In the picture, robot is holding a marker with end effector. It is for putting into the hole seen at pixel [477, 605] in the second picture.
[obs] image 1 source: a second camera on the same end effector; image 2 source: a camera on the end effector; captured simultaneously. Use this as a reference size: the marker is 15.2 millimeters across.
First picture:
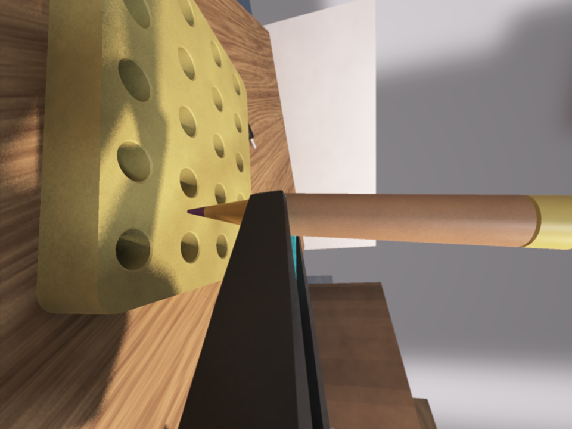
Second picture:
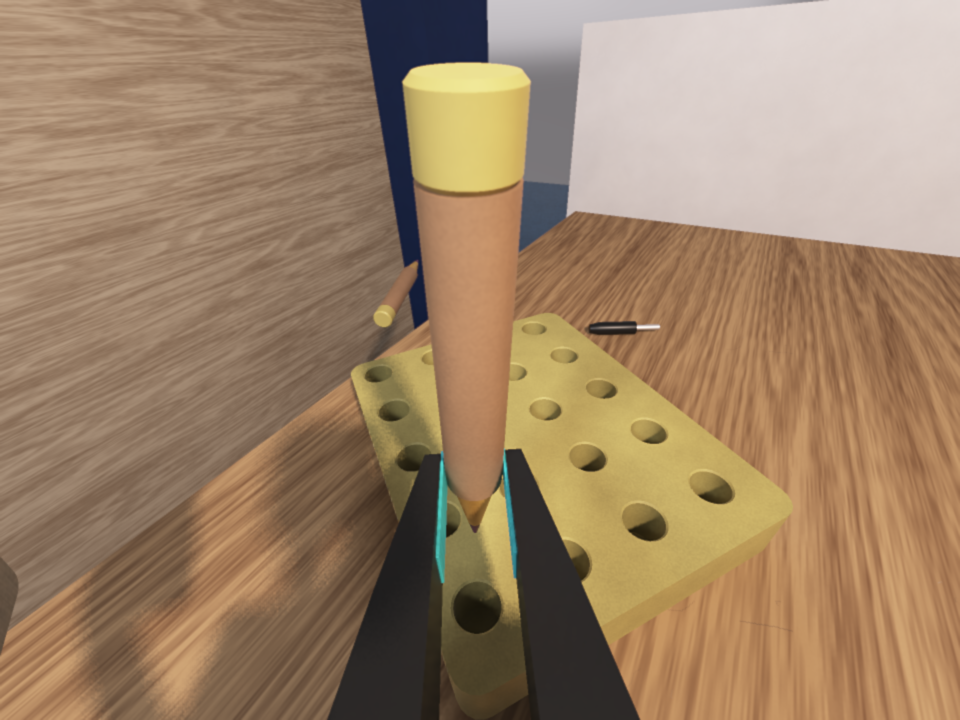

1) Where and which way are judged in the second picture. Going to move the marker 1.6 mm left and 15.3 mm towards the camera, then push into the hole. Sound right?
Not yet. Tilt the marker's back end 6° away from the camera, pivoting on its leading end. Then make that move, and guide it straight in.
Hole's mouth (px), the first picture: [136, 249]
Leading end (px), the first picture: [188, 211]
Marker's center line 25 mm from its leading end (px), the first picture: [246, 213]
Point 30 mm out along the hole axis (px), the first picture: [205, 244]
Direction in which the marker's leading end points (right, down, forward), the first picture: [-0.97, -0.03, 0.24]
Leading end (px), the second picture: [475, 530]
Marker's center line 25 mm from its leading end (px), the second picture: [474, 491]
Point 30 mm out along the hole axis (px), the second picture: [472, 559]
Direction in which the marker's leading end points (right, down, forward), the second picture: [0.00, 0.72, 0.69]
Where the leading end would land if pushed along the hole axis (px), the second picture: [477, 559]
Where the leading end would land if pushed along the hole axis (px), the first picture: [149, 215]
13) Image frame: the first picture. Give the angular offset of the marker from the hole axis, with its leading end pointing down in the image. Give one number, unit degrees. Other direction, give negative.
-7
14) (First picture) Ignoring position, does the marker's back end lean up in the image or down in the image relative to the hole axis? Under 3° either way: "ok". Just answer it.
Down
